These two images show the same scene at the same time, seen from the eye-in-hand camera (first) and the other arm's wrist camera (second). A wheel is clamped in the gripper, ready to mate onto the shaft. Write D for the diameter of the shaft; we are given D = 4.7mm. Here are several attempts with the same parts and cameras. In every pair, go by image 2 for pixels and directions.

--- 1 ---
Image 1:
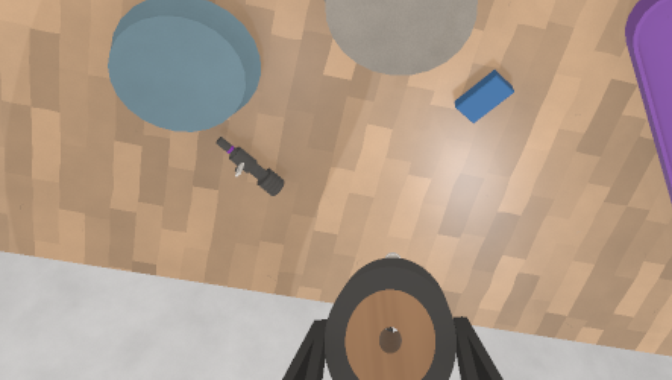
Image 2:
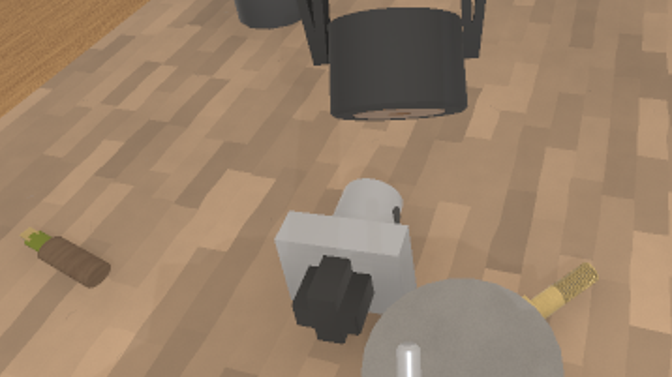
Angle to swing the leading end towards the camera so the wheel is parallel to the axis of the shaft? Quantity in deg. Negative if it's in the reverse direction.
0

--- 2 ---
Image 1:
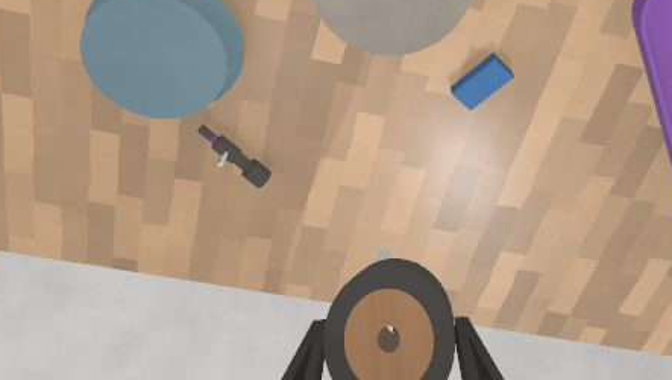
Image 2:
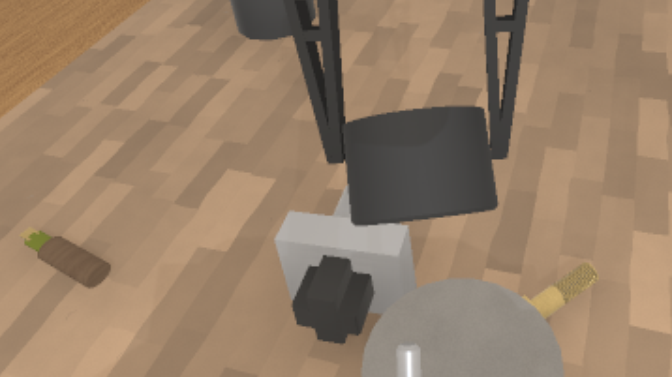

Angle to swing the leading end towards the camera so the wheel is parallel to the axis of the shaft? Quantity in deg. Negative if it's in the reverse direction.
-2

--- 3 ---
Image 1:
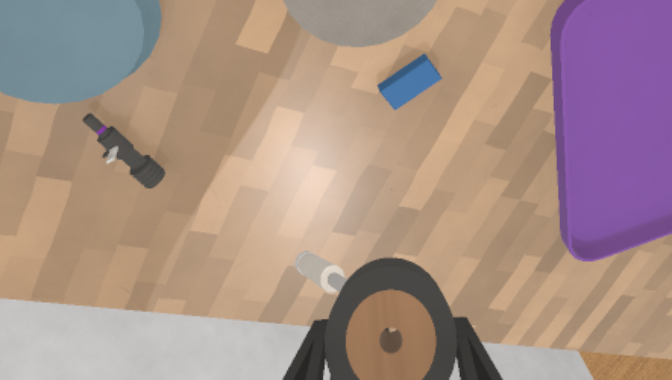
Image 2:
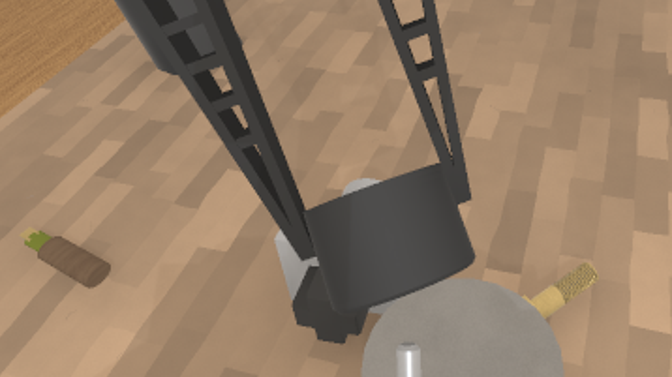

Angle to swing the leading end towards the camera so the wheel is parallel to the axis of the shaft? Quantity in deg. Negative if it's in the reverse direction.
-2

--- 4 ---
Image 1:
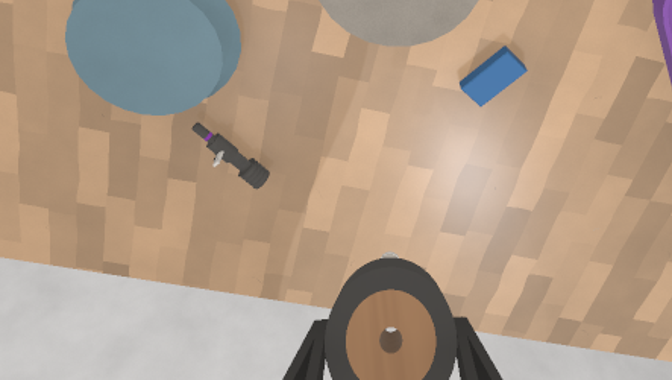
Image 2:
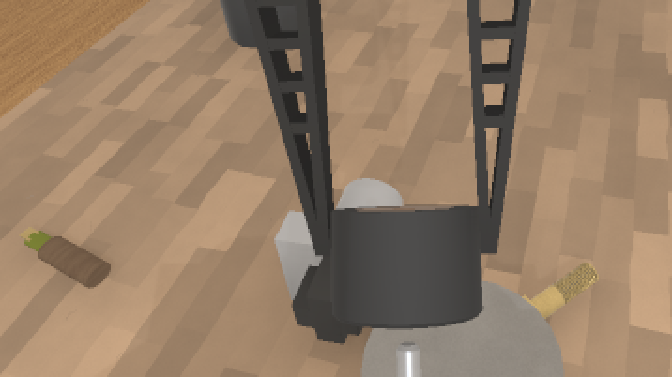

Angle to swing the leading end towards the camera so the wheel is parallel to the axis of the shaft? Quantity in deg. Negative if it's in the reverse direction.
0
